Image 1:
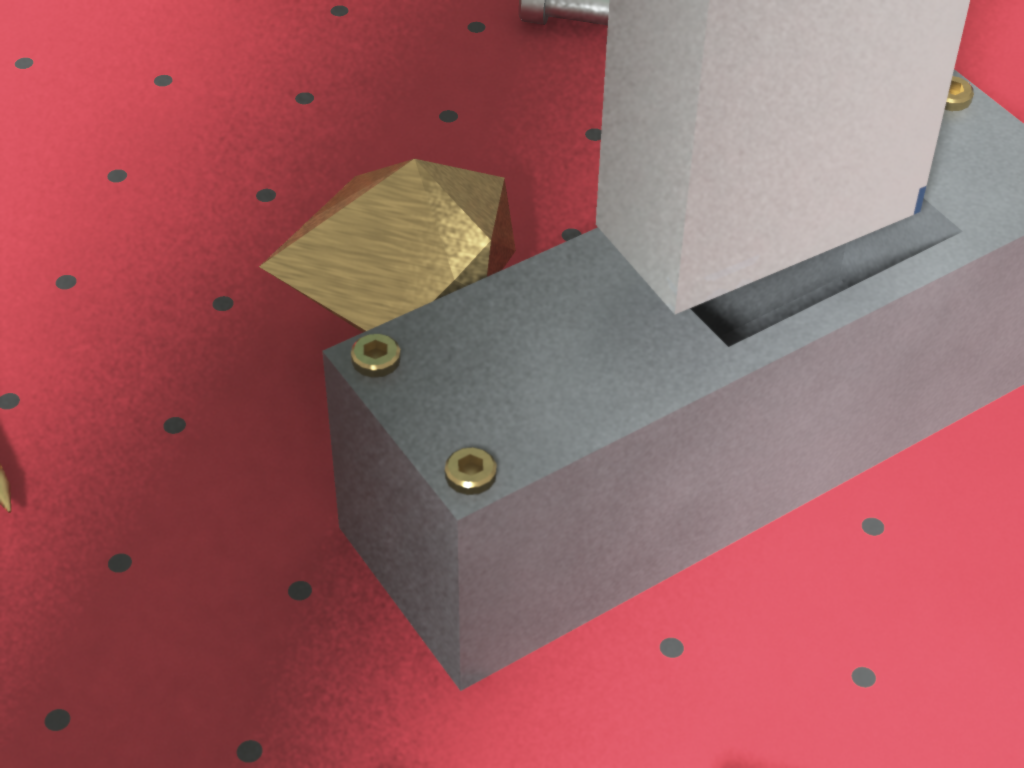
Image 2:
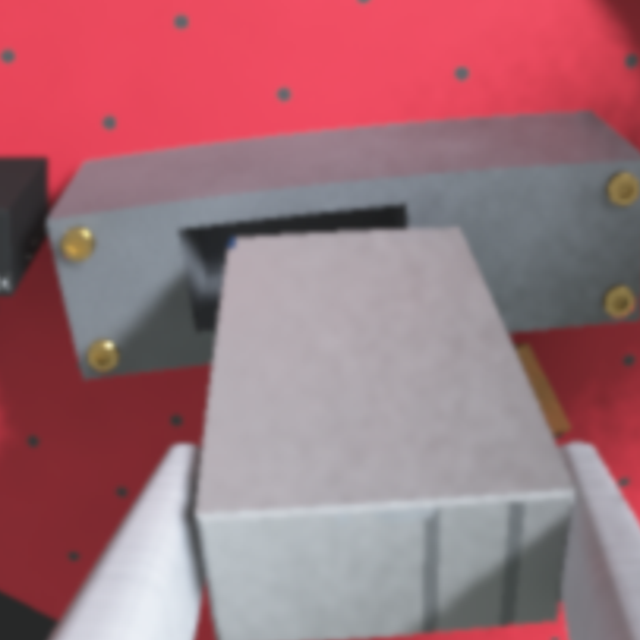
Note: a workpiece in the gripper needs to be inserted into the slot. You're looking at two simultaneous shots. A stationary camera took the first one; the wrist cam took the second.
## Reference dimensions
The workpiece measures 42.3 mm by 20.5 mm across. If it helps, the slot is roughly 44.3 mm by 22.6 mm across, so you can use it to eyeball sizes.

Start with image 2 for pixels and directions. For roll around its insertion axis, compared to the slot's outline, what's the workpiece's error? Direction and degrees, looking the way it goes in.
Clockwise 3°

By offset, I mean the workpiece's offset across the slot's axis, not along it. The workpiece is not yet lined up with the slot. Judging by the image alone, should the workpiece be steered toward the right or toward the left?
Toward the left
